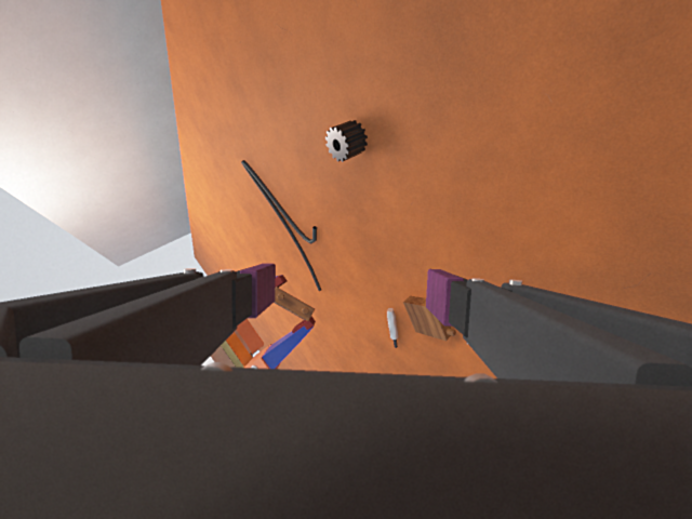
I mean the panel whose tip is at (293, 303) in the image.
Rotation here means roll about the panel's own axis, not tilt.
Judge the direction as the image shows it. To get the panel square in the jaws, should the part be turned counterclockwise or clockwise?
Clockwise
